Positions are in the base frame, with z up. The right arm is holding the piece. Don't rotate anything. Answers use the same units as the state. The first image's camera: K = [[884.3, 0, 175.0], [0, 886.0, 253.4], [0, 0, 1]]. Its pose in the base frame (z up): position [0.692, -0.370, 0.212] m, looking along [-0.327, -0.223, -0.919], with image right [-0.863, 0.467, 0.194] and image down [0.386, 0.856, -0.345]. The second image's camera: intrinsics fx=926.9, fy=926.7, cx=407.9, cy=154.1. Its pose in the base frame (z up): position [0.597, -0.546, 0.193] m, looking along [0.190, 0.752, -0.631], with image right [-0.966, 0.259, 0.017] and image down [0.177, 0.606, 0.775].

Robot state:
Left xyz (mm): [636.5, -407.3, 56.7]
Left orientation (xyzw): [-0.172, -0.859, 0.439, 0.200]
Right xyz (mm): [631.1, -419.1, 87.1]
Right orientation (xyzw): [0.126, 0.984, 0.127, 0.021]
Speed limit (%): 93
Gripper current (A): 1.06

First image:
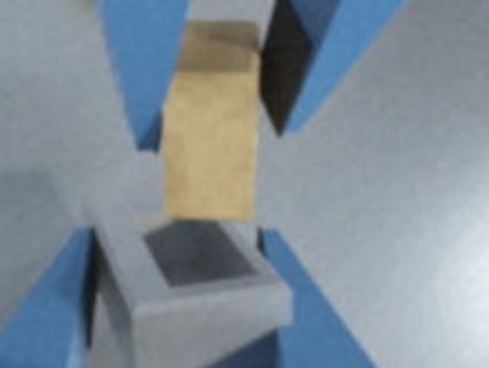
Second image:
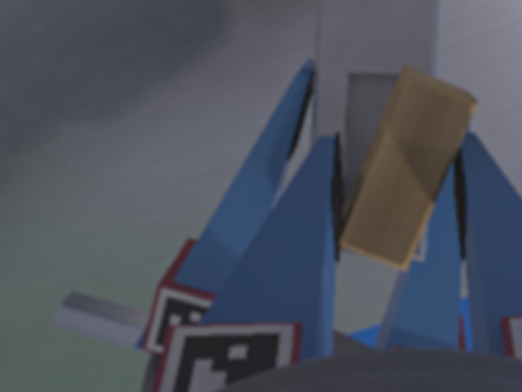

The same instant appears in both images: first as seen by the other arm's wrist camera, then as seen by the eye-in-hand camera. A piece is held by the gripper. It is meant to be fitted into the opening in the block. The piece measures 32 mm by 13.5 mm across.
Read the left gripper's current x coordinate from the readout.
636.5 mm
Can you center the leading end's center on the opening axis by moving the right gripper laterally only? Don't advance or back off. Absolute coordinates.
[636.3, -420.0, 87.5]
